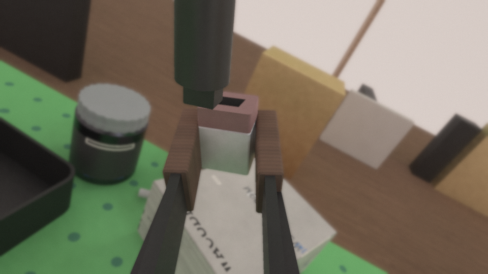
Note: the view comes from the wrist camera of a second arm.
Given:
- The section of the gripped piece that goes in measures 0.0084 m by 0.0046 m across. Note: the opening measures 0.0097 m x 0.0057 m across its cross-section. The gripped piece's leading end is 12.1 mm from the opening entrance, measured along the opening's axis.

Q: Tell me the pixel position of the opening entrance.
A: (228, 101)

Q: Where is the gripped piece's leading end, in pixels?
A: (201, 102)

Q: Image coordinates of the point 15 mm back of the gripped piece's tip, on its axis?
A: (203, 33)

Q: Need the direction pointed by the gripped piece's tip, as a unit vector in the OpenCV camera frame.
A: [-0.11, 0.80, 0.59]

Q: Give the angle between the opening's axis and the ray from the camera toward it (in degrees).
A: 63 degrees

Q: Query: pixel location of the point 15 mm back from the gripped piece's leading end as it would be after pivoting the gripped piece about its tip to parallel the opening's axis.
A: (197, 32)

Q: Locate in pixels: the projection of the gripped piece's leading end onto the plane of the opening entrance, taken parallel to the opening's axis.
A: (203, 146)

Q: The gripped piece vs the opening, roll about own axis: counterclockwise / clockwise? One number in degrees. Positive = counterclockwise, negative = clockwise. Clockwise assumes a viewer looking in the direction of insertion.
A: +2

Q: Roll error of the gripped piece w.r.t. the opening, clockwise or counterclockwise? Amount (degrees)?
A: Counterclockwise, 2 degrees

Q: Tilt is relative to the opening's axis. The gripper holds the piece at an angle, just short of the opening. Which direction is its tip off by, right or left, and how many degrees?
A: Left, 5 degrees

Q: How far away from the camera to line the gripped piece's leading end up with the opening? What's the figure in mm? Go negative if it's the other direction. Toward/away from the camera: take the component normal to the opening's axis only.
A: +24

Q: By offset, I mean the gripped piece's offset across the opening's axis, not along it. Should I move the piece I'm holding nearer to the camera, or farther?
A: I should move it farther.

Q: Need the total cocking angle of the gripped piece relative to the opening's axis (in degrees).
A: 5 degrees
